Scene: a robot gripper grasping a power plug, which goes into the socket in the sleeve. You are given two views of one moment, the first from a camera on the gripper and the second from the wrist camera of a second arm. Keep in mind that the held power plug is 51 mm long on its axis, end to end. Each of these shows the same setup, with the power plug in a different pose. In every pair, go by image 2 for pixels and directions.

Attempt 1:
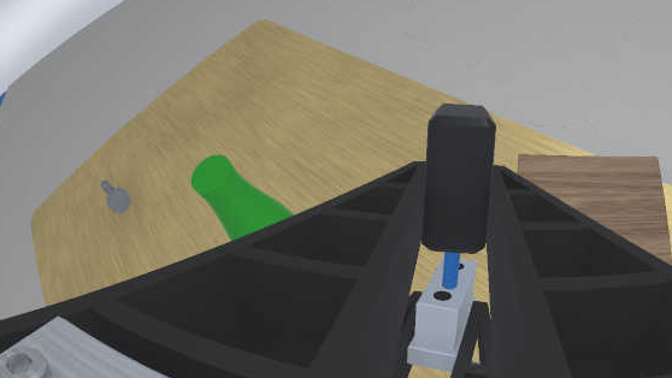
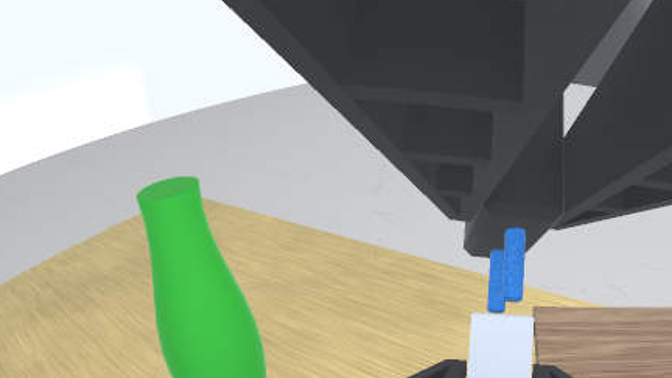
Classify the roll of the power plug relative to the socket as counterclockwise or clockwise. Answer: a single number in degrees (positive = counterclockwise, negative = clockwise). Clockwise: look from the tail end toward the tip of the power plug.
+10
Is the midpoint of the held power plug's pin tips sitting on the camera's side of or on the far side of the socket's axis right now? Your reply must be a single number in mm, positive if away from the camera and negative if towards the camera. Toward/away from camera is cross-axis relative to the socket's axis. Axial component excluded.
0
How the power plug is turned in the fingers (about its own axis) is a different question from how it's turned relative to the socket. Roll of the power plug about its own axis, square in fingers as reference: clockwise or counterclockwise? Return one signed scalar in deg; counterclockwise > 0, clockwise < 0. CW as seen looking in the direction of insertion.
0
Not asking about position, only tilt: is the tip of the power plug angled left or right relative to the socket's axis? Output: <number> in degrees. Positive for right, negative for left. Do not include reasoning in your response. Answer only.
0
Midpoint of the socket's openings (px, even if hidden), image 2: x=502, y=320

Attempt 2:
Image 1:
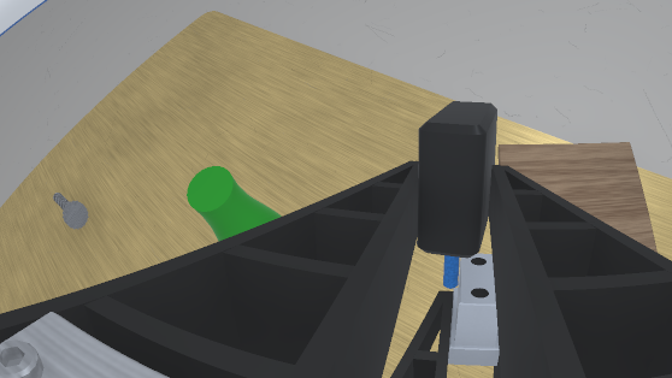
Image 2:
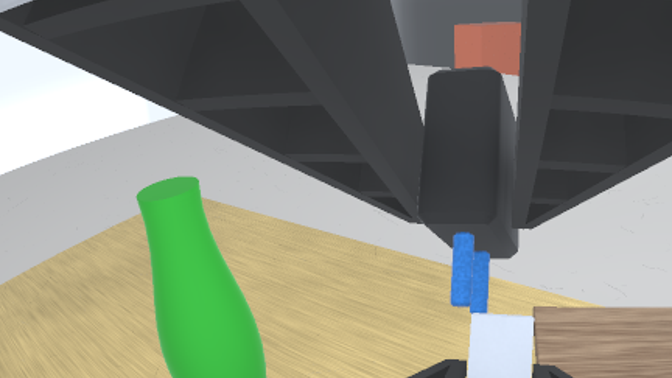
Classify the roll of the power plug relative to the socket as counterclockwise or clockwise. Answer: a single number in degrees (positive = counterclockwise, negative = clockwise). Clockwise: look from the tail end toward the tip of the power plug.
-9
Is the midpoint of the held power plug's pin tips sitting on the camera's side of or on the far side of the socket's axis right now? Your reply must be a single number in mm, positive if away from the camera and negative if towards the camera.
+1
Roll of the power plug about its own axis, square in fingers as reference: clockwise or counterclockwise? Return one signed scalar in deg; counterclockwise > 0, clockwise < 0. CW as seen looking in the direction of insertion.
-9
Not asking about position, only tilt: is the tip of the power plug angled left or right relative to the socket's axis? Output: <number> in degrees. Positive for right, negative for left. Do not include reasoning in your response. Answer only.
+1
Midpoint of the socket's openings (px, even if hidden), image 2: x=502, y=320

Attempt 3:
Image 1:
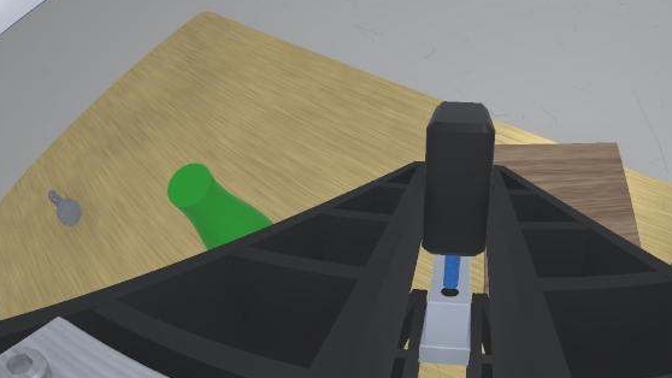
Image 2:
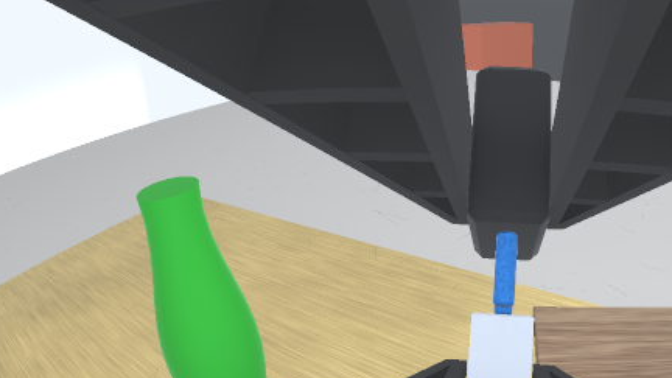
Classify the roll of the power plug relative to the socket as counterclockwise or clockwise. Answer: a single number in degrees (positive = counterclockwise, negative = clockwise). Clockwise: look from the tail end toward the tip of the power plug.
0
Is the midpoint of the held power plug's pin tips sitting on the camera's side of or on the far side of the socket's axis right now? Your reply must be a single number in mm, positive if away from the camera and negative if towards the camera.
0
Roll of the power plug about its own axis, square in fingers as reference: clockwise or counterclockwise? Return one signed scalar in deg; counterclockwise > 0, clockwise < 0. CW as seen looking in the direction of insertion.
0
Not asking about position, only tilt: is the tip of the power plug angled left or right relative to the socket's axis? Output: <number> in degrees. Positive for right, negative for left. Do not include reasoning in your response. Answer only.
0
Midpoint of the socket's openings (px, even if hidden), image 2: x=502, y=320

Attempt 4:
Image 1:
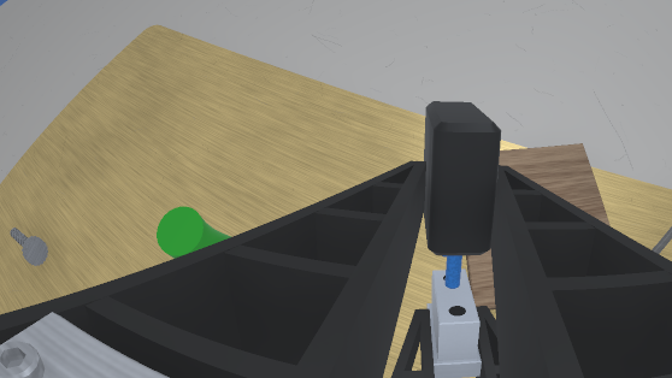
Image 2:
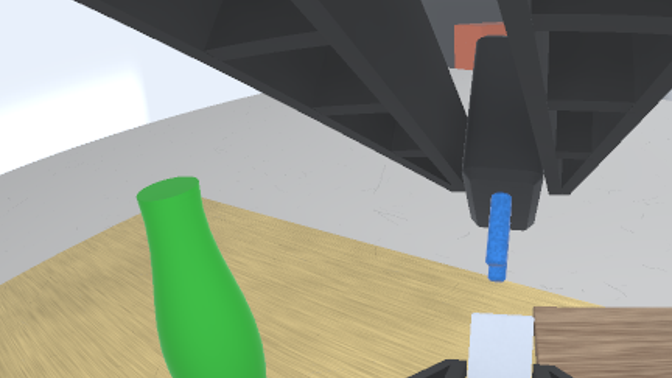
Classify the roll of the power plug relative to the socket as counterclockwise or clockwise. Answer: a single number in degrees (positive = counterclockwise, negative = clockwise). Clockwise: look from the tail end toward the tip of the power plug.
0
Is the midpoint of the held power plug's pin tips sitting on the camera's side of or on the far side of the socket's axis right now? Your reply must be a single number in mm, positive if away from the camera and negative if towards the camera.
-1
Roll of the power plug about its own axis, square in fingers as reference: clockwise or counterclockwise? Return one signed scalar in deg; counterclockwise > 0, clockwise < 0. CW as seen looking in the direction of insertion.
+8
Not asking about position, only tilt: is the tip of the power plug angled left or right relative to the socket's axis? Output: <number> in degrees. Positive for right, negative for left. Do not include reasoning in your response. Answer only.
-2
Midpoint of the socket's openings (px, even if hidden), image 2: x=502, y=320
